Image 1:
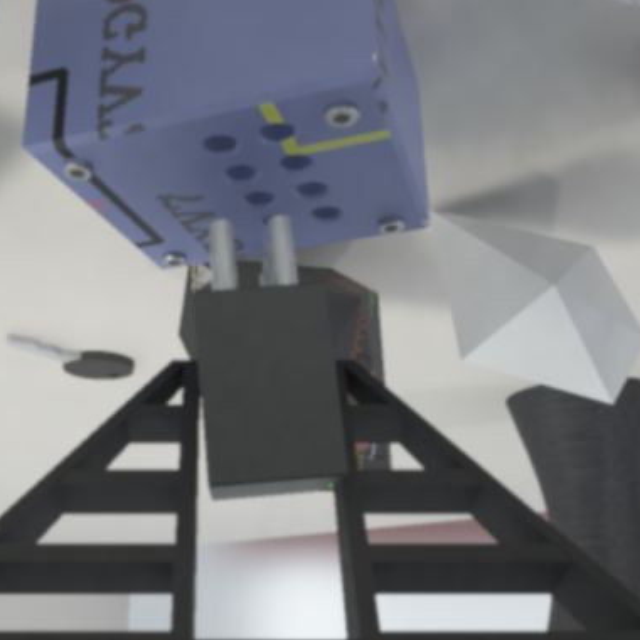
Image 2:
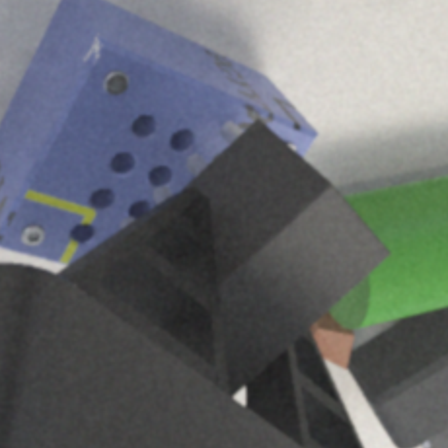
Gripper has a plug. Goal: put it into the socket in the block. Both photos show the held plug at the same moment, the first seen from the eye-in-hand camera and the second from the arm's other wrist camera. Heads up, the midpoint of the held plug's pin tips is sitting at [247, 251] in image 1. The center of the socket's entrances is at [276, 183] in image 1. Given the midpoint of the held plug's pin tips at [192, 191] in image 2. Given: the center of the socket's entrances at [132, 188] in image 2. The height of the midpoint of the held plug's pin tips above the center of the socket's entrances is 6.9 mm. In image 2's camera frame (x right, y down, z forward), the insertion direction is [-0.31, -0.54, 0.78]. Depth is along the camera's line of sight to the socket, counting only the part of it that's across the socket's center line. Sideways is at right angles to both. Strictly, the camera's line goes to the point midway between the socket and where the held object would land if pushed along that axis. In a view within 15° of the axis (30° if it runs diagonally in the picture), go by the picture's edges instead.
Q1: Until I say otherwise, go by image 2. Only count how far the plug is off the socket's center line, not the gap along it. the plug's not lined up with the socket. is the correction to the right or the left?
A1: to the left

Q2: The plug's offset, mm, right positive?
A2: 9.3 mm

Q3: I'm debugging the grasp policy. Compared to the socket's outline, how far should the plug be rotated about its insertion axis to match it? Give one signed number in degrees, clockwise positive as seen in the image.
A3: -21°

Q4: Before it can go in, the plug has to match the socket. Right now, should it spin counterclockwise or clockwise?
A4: counterclockwise

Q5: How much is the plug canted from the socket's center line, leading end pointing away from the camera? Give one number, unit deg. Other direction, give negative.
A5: 6

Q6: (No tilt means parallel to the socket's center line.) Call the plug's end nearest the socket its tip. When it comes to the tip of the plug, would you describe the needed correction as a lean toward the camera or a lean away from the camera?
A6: Toward

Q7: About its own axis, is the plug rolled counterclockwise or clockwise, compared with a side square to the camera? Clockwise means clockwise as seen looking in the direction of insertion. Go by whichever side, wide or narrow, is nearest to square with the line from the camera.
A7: counterclockwise
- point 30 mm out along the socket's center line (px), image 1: [280, 385]
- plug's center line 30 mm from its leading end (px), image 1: [266, 452]
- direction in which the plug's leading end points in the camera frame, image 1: [-0.09, -0.96, 0.25]
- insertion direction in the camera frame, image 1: [0.00, -0.94, 0.34]
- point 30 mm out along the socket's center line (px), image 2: [181, 295]
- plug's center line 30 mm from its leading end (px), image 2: [259, 281]
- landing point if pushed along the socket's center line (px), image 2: [180, 171]
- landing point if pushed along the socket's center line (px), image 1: [247, 210]

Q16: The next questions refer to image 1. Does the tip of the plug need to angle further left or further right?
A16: Further right

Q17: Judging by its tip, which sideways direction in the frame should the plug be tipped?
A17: Right
